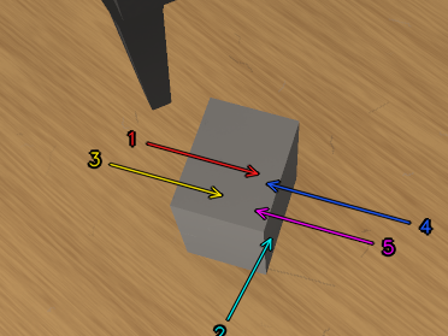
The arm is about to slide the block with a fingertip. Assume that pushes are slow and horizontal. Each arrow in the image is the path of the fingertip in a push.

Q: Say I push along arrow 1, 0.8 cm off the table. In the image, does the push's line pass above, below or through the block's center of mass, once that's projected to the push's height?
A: Above it

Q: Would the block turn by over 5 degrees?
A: Yes
